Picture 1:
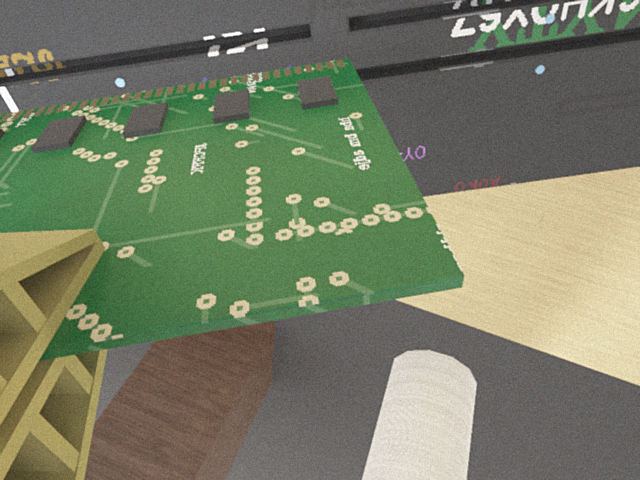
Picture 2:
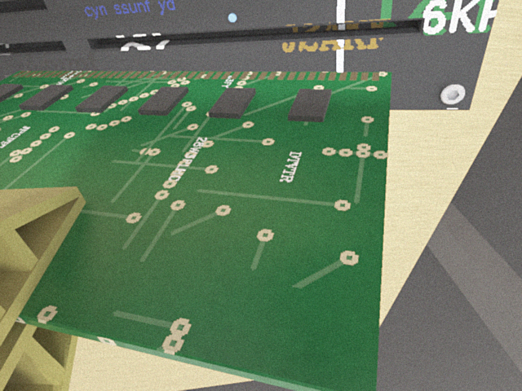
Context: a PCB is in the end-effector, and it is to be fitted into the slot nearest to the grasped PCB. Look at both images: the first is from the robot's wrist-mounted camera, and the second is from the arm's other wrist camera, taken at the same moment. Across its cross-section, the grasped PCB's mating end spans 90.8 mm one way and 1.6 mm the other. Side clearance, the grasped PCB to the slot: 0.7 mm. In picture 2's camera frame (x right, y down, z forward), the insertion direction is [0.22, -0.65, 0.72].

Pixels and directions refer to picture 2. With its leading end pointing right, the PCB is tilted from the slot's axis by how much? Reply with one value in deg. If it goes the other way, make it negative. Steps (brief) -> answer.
Leading end at (178, 74)
30 mm back along its center line: (100, 149)
If it were straight, that would be at (109, 149)
The difference has a component of 9.5 px left
At about 5.52 px/mm, that's 9.5 / 5.52 = 1.7 mm
Its back end leans asin(1.7 / 30) = 3° that way, so its leading end points right
So: 3

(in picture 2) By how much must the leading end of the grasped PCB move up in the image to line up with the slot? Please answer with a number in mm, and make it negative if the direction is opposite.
0.7

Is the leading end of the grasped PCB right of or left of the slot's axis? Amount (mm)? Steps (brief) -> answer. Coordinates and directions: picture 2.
Leading end at (178, 74), slot at (235, 37)
Gap along the axis ≈ 23.9 mm
Pushed straight in, it lands at (211, 37)
Its miss has a component of 24.7 px left
Scale that way ≈ 3.58 px/mm
Offset = 24.7 / 3.58 = 6.9 mm
So: left, 6.9 mm

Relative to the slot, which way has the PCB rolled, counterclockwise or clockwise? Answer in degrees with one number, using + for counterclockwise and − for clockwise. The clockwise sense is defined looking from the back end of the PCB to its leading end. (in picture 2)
-1
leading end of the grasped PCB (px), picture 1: (112, 99)
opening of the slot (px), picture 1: (111, 61)
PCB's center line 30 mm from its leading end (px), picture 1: (64, 186)
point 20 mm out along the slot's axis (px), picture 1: (83, 96)
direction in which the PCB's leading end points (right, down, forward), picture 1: [-0.13, -0.64, 0.76]
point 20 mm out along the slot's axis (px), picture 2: (212, 67)
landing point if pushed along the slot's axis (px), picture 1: (141, 57)
